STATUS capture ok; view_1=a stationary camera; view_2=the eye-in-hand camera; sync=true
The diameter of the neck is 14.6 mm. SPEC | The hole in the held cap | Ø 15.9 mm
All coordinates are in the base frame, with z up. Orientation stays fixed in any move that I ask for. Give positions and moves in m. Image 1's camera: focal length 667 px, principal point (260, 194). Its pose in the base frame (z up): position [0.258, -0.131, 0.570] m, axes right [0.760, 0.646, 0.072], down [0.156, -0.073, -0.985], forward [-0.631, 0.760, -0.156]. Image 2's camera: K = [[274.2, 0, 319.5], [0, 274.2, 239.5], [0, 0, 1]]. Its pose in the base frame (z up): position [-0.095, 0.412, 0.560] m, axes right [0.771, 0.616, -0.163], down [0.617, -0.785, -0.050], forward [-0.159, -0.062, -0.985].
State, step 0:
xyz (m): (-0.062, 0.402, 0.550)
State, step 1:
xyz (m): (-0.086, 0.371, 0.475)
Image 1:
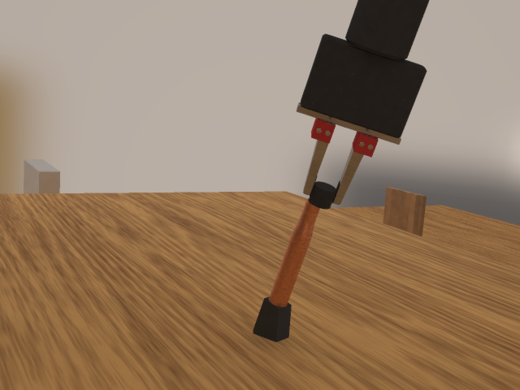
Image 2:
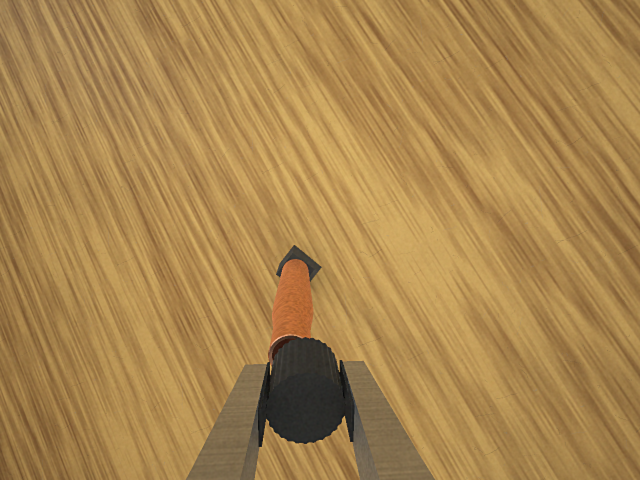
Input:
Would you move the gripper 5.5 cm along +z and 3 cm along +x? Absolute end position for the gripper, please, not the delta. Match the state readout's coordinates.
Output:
(-0.056, 0.371, 0.530)

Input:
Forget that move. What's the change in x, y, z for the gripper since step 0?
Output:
(-0.024, -0.031, -0.075)
